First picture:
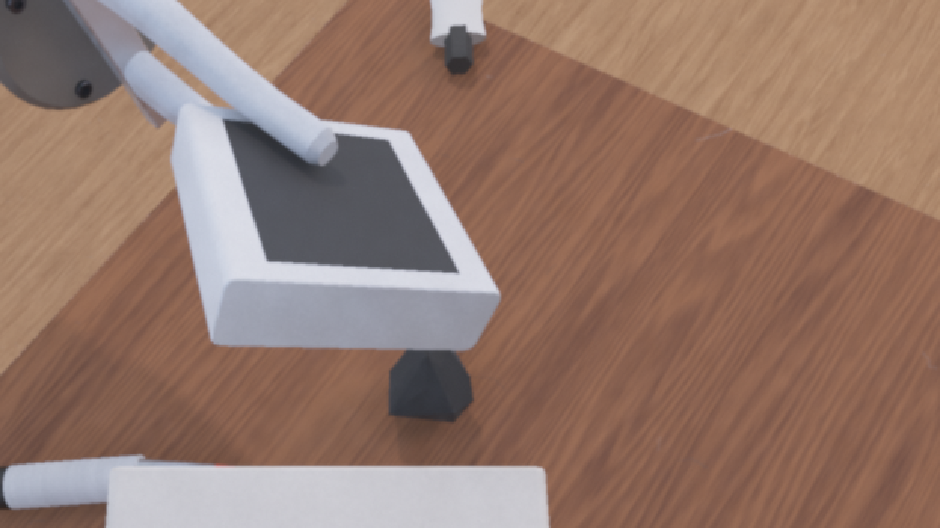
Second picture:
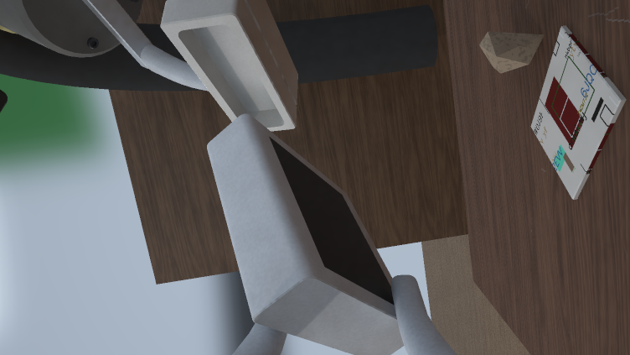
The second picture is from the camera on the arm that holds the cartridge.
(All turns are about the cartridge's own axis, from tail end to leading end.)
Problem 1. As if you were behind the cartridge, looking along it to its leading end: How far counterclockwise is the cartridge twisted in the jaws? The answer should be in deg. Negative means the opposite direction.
34
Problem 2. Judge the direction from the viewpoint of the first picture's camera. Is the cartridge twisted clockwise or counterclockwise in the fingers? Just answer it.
Clockwise
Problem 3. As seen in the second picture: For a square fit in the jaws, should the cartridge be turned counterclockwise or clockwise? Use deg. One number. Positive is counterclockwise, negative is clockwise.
-34
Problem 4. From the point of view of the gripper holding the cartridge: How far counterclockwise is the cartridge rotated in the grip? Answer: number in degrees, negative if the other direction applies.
34
